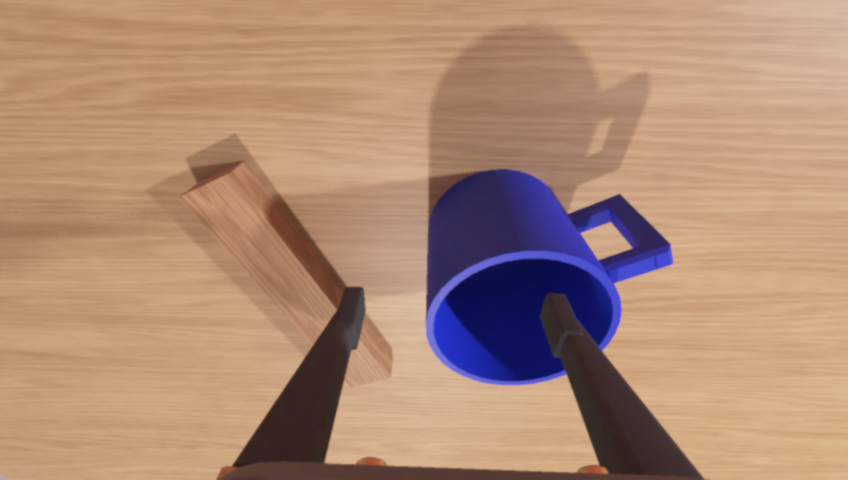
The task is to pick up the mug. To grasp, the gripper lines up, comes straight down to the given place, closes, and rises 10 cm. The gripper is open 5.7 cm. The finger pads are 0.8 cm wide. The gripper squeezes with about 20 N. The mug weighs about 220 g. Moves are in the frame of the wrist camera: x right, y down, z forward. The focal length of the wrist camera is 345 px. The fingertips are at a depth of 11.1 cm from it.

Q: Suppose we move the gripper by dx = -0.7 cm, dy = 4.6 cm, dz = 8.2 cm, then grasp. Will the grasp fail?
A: Yes

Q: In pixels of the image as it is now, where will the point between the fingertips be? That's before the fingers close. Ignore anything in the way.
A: (429, 358)

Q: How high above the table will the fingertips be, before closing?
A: 6.6 cm

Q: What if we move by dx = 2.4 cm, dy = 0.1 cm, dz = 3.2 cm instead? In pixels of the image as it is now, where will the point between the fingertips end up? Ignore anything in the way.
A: (504, 289)

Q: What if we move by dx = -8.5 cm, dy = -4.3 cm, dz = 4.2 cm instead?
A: (253, 187)

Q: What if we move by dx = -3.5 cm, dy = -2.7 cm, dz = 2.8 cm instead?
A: (360, 222)

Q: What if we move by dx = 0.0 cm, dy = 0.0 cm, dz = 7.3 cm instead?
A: (441, 277)
